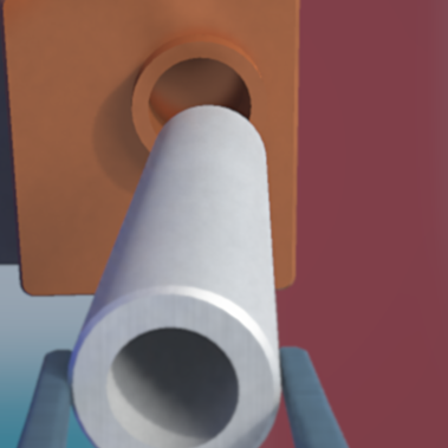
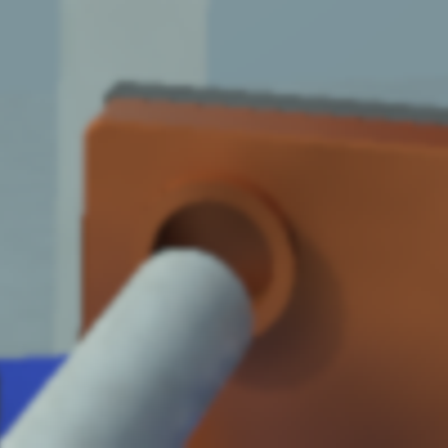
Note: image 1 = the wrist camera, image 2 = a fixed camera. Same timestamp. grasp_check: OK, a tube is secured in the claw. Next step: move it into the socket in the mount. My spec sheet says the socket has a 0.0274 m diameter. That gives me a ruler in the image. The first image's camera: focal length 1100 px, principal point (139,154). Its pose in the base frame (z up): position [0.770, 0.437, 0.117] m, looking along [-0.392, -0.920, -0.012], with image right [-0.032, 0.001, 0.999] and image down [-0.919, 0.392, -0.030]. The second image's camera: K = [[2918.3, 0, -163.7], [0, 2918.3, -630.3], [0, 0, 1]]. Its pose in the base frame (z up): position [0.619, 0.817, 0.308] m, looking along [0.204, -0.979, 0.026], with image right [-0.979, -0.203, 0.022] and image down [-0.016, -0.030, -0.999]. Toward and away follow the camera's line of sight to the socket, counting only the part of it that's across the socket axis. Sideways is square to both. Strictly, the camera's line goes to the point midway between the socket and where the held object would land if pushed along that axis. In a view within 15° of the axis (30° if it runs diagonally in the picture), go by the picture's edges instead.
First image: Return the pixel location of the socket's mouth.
(199,107)

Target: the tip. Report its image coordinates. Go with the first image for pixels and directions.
(208,162)

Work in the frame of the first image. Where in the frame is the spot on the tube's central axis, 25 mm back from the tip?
(204,189)

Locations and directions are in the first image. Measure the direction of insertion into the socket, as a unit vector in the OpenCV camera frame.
[0.00, -0.32, 0.95]

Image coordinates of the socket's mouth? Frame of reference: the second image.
(211,263)

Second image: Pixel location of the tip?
(190,313)

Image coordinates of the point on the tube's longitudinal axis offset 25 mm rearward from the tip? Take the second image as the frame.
(157,358)

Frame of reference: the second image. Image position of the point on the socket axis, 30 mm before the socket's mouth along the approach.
(189,300)

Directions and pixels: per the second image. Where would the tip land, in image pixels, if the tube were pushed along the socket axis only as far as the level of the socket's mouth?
(219,263)

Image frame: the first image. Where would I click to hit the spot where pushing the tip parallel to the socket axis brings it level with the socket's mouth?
(199,113)

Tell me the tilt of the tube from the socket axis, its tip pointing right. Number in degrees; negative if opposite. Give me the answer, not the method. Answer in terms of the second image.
+3

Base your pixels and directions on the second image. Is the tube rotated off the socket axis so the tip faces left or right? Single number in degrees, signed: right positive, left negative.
+3

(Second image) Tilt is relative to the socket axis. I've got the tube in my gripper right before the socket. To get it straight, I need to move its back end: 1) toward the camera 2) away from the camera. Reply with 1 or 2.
1

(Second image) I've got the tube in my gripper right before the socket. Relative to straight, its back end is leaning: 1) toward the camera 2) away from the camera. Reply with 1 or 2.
2

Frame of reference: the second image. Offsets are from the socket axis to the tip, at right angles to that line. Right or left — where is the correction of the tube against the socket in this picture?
Left

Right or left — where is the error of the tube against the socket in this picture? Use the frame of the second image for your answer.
Right

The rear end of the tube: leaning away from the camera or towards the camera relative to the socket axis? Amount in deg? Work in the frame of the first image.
7° towards
